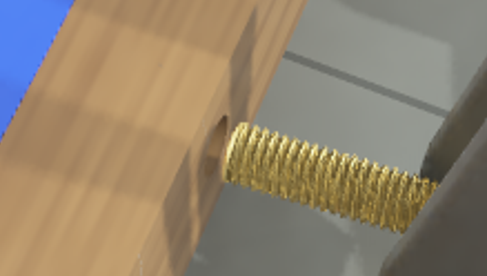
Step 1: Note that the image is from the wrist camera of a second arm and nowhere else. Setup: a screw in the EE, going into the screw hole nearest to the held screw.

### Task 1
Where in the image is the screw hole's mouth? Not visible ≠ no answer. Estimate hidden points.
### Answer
(216,147)
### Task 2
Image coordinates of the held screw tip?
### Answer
(232,151)
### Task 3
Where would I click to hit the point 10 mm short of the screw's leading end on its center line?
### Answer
(334,182)
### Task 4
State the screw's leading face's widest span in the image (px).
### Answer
63
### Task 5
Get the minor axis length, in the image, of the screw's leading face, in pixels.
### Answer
13
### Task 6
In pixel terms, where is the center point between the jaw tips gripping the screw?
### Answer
(419,231)
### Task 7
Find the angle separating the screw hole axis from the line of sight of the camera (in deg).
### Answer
78
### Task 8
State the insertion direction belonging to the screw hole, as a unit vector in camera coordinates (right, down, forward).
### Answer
[-0.93, -0.30, 0.19]
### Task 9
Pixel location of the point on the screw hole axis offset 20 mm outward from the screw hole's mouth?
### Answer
(418,208)
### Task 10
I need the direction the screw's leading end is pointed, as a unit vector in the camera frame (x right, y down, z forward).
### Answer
[-0.94, -0.30, 0.19]
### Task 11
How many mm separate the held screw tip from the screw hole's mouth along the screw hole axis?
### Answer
2.5 mm
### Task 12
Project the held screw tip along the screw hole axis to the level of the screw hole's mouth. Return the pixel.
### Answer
(207,144)
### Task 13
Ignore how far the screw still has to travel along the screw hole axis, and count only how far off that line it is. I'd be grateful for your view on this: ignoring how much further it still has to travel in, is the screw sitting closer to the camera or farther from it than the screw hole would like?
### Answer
closer
